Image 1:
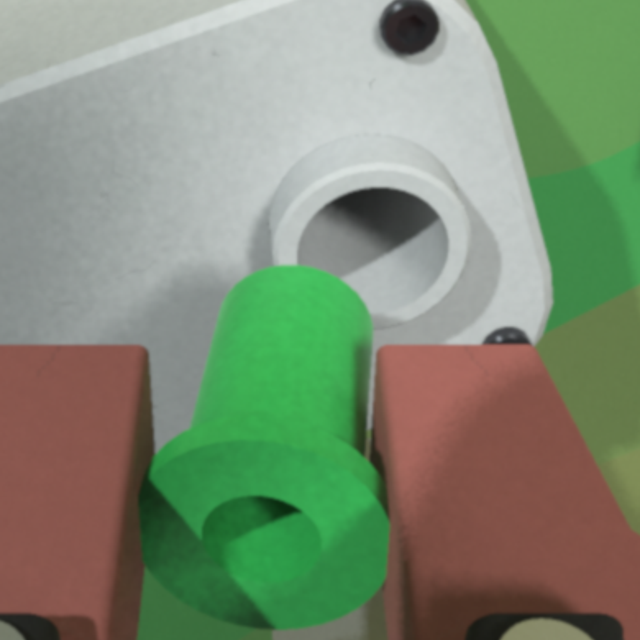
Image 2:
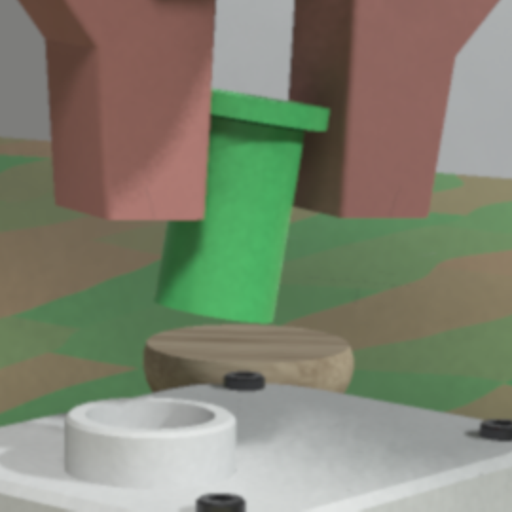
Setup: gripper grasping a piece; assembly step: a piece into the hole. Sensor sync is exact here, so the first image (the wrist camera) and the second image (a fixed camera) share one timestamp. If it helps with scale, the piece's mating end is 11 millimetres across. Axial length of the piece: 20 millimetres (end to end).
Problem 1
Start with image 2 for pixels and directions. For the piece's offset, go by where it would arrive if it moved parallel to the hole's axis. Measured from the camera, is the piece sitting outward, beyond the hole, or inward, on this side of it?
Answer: Outward
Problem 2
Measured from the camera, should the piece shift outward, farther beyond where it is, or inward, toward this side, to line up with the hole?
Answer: Inward
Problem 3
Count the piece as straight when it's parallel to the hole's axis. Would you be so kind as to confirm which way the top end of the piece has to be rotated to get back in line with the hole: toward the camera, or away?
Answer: Toward
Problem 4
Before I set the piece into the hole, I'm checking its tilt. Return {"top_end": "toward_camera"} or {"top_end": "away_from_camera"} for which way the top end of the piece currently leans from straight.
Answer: {"top_end": "away_from_camera"}
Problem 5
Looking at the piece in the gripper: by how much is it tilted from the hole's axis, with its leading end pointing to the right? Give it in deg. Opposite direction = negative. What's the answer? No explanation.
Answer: -9
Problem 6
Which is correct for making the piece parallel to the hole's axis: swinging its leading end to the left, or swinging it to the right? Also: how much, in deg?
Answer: 9° right
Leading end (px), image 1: (295, 329)
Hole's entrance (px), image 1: (373, 252)
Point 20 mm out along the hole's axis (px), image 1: (416, 428)
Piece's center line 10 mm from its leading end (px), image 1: (280, 424)
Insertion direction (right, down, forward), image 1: [-0.06, -0.52, 0.85]
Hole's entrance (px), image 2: (150, 414)
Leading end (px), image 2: (213, 311)
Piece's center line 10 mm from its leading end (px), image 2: (231, 202)
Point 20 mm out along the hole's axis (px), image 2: (152, 194)
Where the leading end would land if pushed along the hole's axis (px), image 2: (212, 406)
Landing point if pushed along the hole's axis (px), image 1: (285, 260)
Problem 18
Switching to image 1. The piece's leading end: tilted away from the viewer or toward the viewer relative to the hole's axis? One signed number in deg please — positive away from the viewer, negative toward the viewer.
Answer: 2
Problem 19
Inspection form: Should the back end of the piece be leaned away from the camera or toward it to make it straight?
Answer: The back end should be leaned 2° away from the camera.
